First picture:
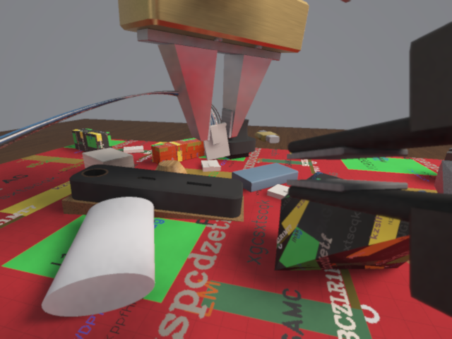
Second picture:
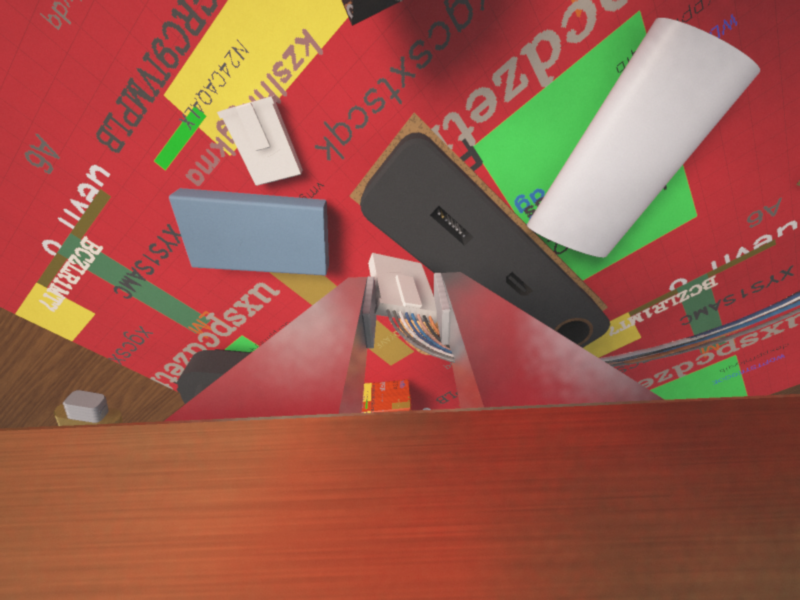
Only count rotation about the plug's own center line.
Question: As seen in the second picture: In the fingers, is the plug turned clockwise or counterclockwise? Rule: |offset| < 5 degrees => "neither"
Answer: clockwise

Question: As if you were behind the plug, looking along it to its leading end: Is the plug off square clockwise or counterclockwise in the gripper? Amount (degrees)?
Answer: clockwise, 23 degrees

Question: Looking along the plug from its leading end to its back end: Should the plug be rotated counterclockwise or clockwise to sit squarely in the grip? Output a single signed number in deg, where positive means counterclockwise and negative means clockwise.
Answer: -23
